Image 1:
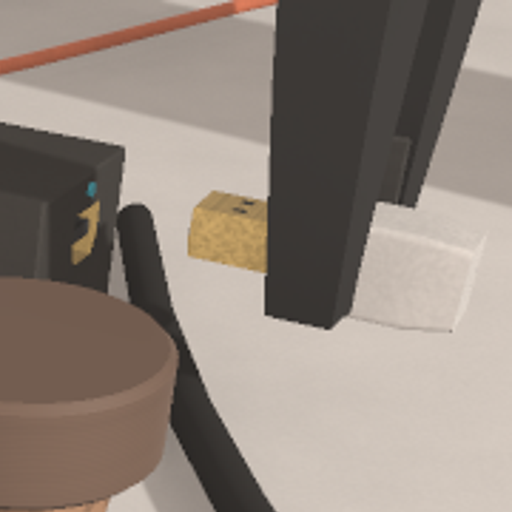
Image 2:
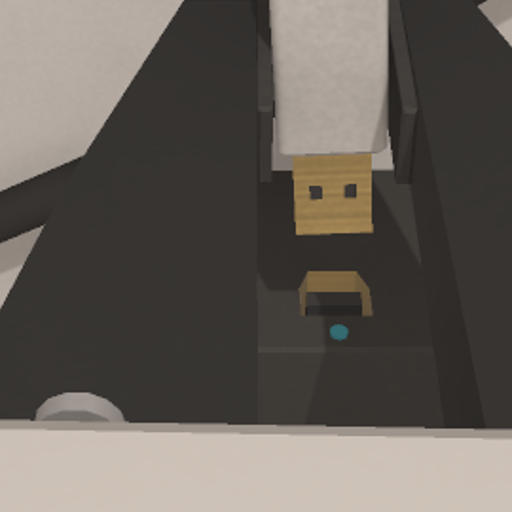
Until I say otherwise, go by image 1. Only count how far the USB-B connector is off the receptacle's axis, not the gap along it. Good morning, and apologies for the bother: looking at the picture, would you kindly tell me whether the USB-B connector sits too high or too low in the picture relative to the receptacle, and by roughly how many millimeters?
Too high, by 4.5 mm
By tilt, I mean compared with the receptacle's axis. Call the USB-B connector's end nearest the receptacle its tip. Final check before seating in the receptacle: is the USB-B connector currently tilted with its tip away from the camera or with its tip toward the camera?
It is tilted with its tip 4° toward the camera.
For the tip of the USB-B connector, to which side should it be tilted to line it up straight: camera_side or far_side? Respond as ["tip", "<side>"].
["tip", "far_side"]
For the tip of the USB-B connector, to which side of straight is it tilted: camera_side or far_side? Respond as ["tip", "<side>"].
["tip", "camera_side"]
